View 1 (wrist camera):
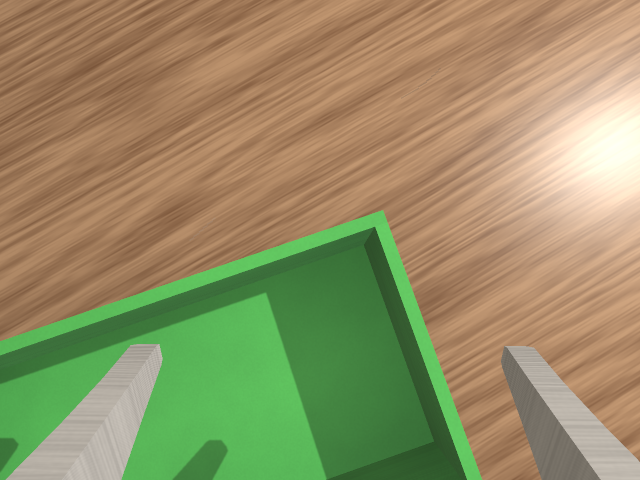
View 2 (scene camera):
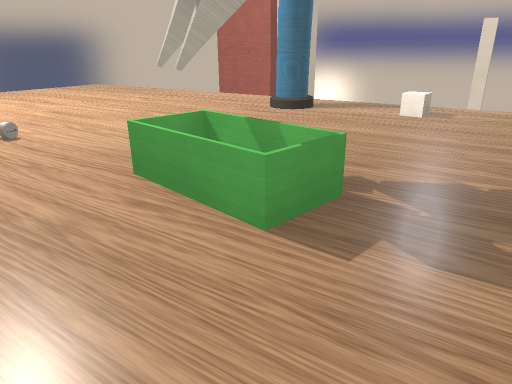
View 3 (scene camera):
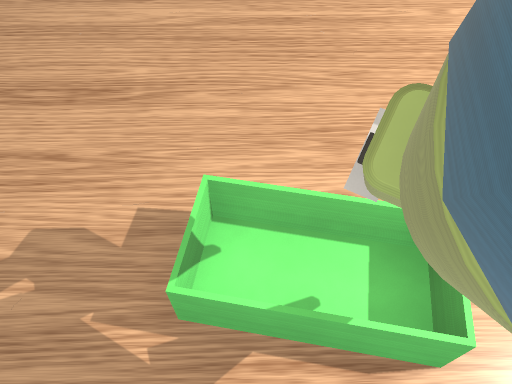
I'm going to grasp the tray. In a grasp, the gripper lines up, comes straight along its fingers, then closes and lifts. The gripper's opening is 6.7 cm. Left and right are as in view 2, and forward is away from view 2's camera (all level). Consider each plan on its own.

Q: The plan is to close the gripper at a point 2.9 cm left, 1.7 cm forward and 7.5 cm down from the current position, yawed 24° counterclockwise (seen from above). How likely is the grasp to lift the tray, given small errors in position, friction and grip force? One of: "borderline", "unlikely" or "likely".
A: likely

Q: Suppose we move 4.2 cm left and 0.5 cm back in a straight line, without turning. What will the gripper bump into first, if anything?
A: Nothing

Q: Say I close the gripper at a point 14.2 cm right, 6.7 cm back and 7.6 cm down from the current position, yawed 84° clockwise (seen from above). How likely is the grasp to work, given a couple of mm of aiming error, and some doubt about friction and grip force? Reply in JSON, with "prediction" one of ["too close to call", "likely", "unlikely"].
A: {"prediction": "unlikely"}

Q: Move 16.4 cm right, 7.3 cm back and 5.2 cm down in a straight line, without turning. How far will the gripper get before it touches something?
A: All the way

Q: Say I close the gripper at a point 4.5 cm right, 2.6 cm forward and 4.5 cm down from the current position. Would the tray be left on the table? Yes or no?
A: Yes

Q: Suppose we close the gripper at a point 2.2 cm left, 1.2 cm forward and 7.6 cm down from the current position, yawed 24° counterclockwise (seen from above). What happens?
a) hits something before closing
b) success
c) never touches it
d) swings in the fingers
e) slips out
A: b

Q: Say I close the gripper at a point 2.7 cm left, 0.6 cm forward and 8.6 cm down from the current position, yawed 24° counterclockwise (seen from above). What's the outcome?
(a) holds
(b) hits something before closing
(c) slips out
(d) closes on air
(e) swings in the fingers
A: a

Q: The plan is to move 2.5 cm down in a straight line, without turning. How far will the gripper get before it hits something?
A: All the way

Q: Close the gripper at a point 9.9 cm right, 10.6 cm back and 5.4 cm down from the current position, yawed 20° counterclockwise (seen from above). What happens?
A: It's held firmly, and lifts cleanly.

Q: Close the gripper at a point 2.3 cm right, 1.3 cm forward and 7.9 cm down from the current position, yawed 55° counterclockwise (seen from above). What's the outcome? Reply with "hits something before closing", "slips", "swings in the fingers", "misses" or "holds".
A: hits something before closing

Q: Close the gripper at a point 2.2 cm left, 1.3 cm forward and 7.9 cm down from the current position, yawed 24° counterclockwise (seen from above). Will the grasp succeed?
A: Yes

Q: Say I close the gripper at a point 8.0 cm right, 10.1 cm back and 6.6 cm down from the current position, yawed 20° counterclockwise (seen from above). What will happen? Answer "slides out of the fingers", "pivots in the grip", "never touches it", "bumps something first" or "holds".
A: holds
